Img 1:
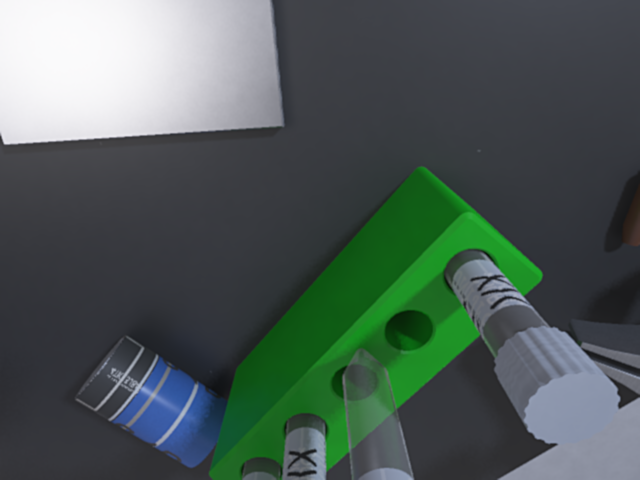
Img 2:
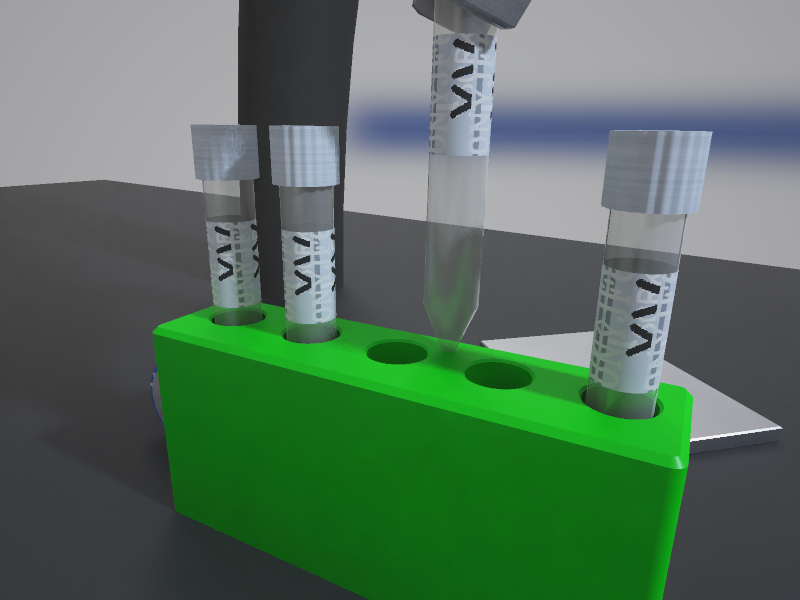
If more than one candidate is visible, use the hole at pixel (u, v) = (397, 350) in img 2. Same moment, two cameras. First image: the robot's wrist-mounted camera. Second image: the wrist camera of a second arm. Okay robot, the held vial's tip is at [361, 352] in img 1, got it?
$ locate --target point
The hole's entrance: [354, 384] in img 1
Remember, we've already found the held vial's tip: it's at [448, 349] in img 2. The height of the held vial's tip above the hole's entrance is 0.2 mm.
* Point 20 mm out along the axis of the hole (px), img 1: [360, 432]
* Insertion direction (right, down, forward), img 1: [-0.01, -0.38, 0.92]
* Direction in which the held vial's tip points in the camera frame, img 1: [-0.01, -0.37, 0.93]
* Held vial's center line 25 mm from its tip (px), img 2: [453, 253]
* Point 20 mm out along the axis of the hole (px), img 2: [398, 274]
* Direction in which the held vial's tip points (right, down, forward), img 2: [-0.02, 0.95, 0.31]
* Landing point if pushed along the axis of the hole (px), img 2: [448, 350]
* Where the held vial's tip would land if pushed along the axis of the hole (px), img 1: [361, 352]

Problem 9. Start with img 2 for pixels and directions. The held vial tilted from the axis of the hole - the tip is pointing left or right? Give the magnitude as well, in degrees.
0°

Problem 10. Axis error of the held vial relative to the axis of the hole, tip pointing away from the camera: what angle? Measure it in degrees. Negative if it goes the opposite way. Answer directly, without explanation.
0

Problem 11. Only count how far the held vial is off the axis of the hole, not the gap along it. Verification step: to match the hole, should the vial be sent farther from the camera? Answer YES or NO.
NO

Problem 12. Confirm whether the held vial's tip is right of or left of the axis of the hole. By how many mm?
12.9 mm right

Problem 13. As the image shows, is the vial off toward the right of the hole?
Yes

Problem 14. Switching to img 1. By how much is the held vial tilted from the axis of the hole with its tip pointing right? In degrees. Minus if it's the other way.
0
